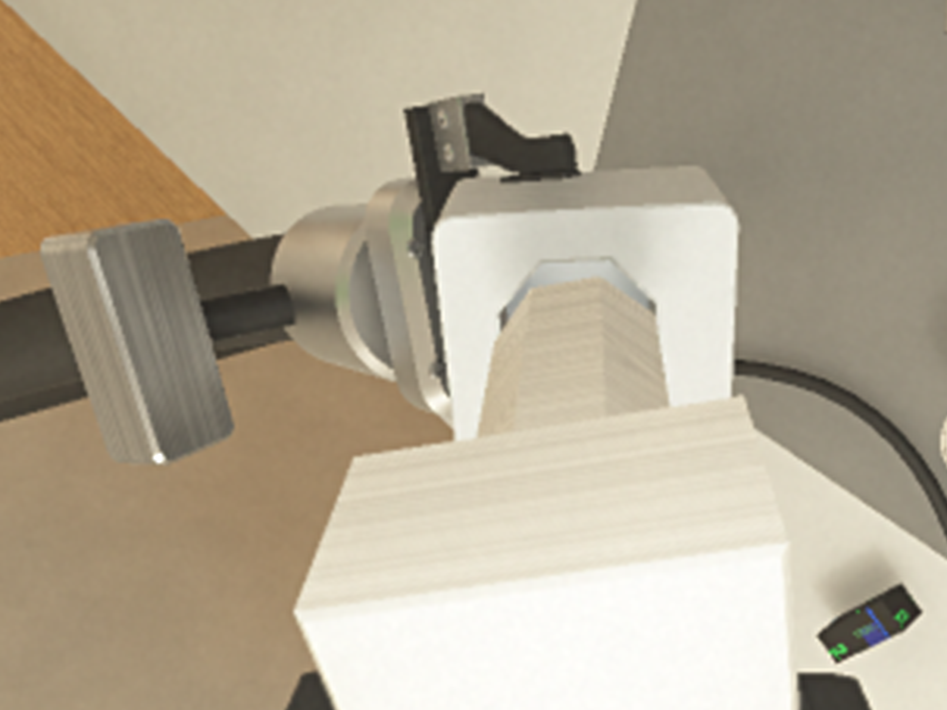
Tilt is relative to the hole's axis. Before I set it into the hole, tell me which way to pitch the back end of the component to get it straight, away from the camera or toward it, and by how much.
Toward the camera by 4°
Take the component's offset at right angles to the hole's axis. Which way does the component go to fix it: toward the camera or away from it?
Away from the camera, 3 mm.
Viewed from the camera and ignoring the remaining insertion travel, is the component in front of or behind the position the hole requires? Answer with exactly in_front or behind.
in_front
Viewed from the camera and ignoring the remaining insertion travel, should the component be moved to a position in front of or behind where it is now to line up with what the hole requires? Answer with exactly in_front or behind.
behind
